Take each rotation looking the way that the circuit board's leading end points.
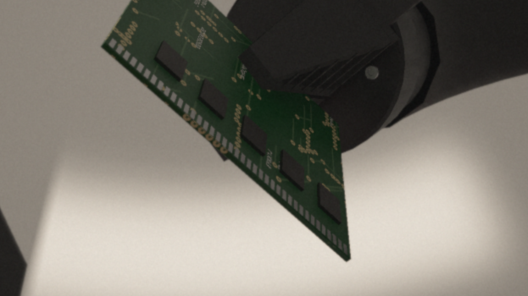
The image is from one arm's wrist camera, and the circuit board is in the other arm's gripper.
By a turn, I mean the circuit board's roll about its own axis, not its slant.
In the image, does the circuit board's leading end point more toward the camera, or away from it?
Toward
